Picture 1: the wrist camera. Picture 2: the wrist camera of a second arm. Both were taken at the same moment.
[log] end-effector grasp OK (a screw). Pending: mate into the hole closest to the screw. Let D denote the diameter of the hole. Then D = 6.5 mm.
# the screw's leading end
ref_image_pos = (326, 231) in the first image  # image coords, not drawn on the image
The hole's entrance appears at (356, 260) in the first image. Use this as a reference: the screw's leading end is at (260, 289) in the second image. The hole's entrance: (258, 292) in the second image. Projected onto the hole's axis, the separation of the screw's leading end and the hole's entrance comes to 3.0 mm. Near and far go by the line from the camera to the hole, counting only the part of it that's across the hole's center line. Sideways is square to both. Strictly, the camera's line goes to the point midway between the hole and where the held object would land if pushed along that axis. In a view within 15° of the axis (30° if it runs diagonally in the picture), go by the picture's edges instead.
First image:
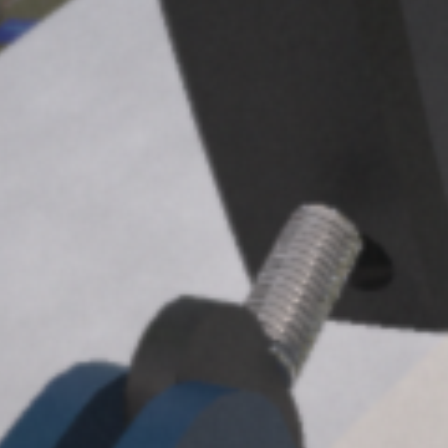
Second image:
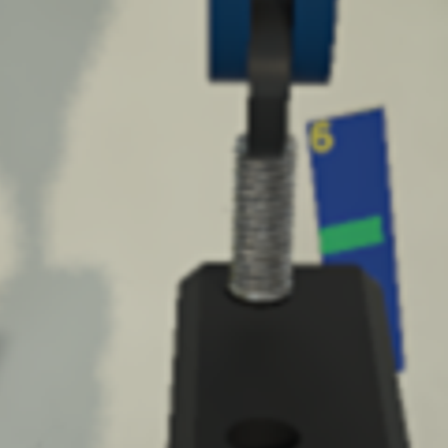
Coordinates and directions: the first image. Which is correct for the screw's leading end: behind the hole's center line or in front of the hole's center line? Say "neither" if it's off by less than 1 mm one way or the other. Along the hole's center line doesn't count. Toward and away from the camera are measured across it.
In front
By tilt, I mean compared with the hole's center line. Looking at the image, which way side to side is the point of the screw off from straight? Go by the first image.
Left
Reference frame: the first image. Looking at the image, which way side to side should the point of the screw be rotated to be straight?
Right
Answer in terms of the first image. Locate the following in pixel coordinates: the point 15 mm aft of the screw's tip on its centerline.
(255, 370)
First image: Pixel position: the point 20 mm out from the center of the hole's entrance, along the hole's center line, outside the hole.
(264, 436)
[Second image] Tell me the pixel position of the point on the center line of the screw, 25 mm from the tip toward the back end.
(270, 25)
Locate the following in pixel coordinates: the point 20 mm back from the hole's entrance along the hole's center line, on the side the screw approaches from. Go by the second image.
(266, 97)
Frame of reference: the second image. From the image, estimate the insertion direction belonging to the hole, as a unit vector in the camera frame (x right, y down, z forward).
[0.00, 0.82, 0.57]
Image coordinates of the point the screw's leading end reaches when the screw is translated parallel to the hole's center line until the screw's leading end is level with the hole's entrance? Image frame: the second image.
(259, 317)
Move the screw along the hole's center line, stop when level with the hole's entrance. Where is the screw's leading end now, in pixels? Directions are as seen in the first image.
(340, 208)
